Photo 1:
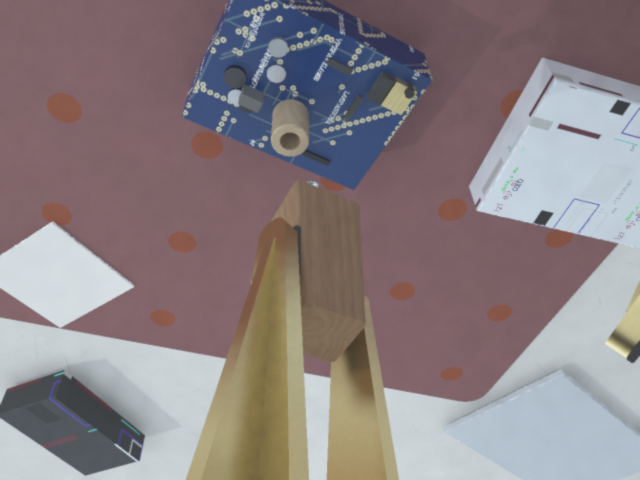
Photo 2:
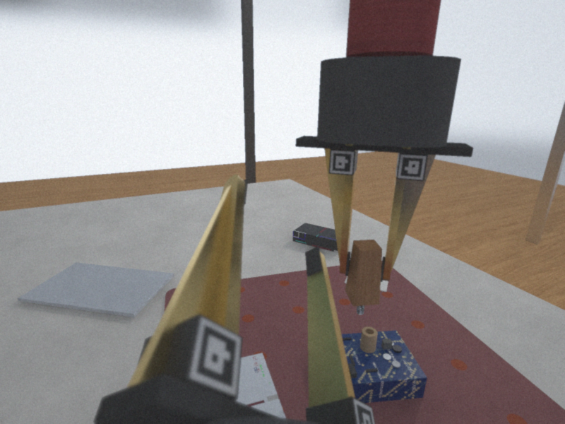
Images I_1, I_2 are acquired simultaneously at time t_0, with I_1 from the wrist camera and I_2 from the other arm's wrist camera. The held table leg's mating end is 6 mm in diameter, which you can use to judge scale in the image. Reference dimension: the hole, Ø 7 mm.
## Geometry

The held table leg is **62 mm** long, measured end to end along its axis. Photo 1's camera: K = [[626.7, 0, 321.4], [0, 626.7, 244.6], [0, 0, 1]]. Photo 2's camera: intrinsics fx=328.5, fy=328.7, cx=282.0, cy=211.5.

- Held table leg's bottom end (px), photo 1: [310, 187]
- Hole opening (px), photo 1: [290, 141]
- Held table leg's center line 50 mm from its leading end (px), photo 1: [318, 300]
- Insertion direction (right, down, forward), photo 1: [-0.02, -0.67, 0.74]
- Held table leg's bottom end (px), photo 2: [360, 312]
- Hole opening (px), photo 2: [369, 331]
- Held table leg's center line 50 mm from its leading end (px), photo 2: [365, 258]
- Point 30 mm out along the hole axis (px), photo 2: [373, 300]
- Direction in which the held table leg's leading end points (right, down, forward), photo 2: [0.00, 0.93, 0.37]
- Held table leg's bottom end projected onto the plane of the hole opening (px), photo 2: [358, 330]
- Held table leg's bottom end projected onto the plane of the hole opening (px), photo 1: [310, 157]
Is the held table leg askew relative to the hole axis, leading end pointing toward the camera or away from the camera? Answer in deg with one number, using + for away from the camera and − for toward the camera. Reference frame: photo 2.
2
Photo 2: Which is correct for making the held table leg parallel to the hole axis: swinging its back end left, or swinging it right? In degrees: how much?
0°
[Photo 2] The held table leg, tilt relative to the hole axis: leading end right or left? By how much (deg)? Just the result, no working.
0°
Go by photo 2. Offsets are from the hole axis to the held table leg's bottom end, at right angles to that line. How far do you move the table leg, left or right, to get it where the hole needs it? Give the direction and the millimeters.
9.3 mm right
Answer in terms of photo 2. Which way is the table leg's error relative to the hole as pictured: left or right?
Left
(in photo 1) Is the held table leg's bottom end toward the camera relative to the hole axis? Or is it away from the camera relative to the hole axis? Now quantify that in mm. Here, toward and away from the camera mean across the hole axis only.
Away, 6.4 mm
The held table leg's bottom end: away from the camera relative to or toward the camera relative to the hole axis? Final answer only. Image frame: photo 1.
Away
